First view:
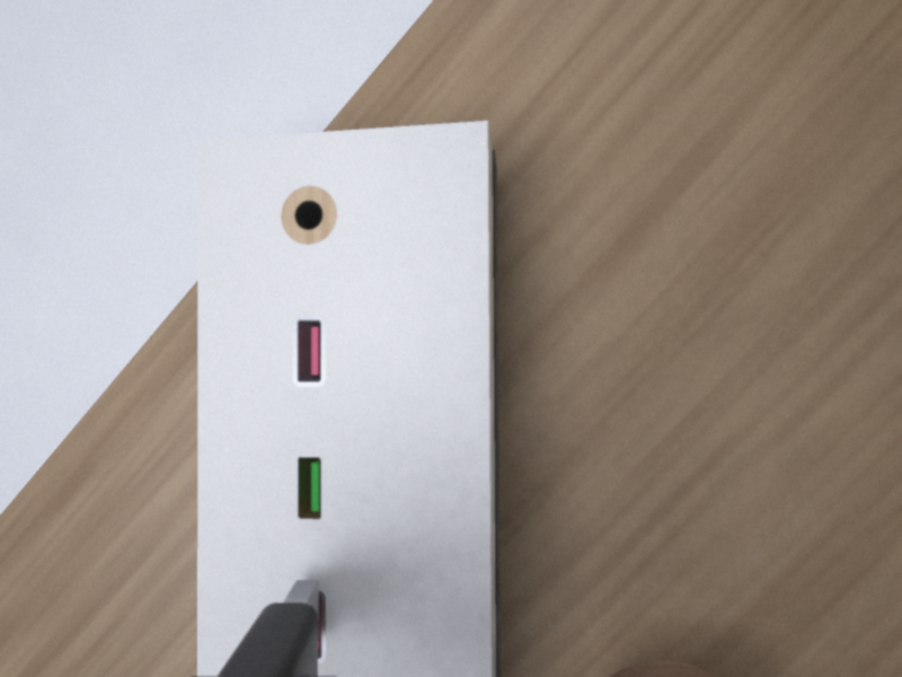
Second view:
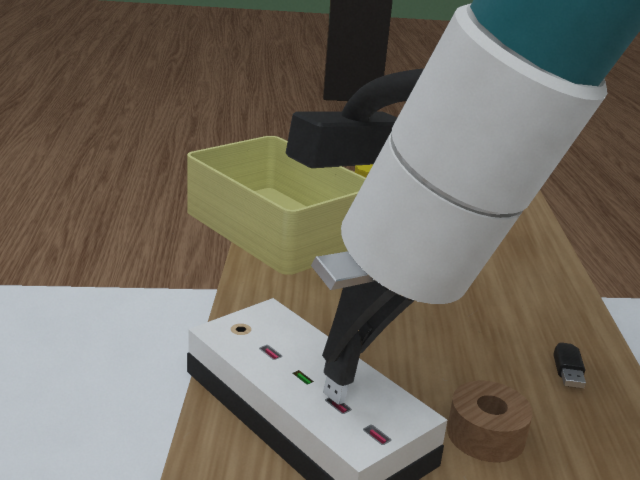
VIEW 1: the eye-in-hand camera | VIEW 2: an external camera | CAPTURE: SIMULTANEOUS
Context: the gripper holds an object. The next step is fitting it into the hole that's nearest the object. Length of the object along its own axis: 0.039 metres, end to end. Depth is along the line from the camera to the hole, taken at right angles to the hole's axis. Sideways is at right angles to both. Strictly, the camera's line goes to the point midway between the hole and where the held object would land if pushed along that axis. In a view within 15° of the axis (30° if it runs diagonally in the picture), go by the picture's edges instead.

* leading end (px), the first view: x=307, y=610
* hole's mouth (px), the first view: x=309, y=626
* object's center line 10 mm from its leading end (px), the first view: x=292, y=638
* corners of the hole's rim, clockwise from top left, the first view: x=297, y=593, x=321, y=595, x=321, y=658, x=297, y=656
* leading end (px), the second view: x=333, y=397
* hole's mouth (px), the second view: x=338, y=404
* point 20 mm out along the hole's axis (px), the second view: x=341, y=372
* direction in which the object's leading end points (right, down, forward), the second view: [-0.18, 0.92, 0.35]
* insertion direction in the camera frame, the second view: [-0.07, 0.89, 0.44]
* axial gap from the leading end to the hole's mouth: 1.7 mm
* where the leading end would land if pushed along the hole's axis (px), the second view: x=333, y=400
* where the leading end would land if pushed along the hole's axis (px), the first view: x=310, y=606
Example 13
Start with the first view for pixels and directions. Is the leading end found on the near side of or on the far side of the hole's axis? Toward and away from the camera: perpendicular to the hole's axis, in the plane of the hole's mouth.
near side
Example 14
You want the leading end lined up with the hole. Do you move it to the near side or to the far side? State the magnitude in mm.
3.3 mm to the far side
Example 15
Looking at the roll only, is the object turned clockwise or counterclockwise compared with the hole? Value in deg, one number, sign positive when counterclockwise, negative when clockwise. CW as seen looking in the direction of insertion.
0
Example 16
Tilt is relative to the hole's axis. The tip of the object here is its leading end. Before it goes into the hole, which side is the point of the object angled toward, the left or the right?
It's angled toward the left.
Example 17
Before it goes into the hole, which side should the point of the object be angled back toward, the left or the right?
It should be angled back toward the right.
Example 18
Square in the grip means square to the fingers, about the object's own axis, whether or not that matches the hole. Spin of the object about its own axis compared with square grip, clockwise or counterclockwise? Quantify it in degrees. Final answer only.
0°
